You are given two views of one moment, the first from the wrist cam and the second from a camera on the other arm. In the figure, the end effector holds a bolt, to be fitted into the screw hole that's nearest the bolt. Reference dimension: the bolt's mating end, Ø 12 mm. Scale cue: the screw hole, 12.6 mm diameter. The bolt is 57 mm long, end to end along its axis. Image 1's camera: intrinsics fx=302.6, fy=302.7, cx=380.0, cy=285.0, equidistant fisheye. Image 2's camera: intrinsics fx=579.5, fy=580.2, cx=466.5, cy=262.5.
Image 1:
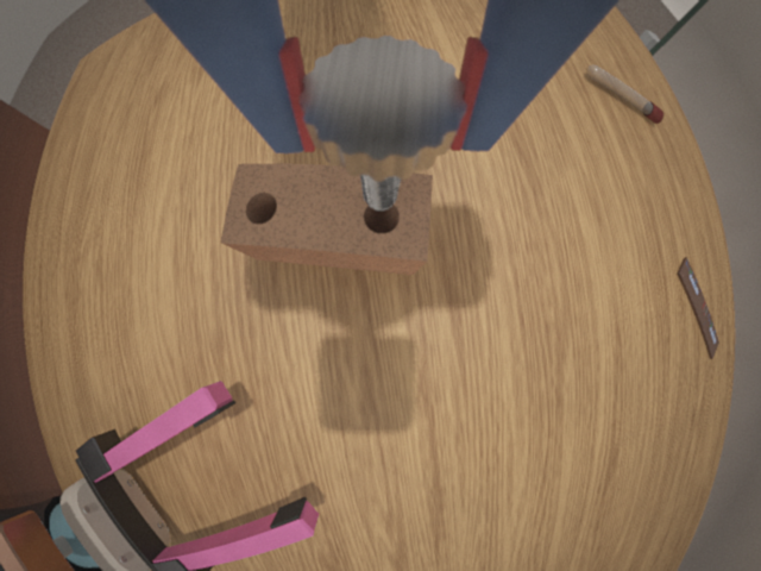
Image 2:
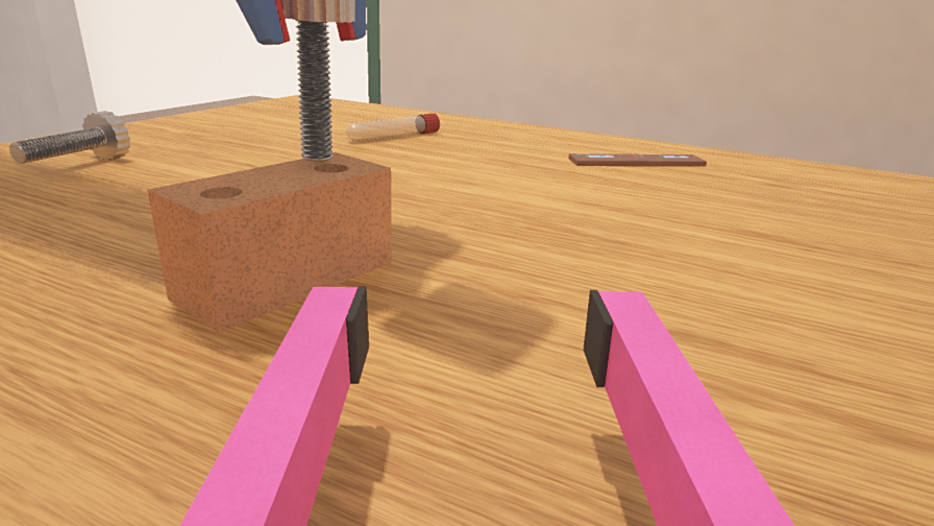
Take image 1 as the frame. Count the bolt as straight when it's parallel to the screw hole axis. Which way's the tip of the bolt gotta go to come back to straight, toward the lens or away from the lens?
Toward
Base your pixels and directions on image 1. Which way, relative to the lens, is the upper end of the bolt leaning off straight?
Toward the lens
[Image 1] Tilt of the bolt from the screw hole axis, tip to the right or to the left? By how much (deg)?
0°
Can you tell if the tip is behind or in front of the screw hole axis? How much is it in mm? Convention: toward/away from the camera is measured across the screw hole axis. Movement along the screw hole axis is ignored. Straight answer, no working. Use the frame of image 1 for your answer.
6.9 mm behind
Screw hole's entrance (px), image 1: (381, 216)
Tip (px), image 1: (380, 194)
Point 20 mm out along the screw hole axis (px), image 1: (383, 195)
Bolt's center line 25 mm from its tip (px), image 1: (381, 164)
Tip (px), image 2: (317, 157)
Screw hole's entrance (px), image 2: (331, 168)
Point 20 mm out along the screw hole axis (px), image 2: (328, 114)
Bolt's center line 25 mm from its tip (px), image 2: (314, 89)
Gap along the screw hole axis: 3.1 mm
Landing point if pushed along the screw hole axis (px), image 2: (317, 165)
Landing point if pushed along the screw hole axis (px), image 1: (380, 198)
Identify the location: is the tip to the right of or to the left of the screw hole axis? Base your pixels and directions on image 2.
Left
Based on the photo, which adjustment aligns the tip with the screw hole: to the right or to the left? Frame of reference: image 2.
Right
